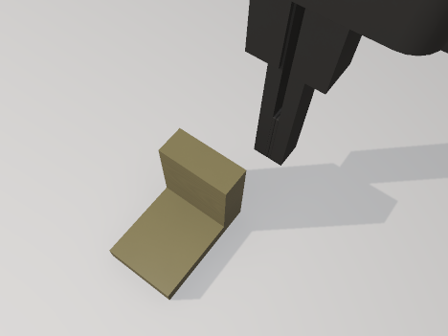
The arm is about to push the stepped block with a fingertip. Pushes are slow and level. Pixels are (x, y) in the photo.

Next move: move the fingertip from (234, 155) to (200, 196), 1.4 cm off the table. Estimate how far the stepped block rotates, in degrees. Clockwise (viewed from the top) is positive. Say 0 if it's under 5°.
0
